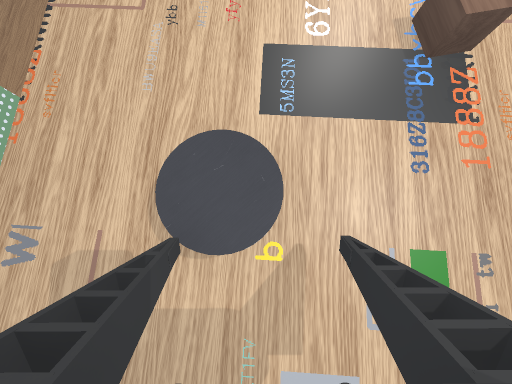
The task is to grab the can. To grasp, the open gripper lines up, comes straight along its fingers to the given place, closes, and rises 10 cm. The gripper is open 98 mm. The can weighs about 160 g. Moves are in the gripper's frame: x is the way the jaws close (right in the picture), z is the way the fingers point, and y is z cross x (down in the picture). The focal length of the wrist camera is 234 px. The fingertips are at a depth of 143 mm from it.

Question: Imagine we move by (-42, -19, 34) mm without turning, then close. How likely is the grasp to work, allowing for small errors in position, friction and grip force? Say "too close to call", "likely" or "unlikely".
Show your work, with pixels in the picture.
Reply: Open fingertips: (133, 197) and (267, 195)
Their height above the table: 19 mm
Way in: a finger hits the can at (275, 213).
Answer: unlikely

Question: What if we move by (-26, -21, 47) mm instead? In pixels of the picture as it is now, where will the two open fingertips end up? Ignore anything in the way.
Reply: (162, 189) and (288, 187)
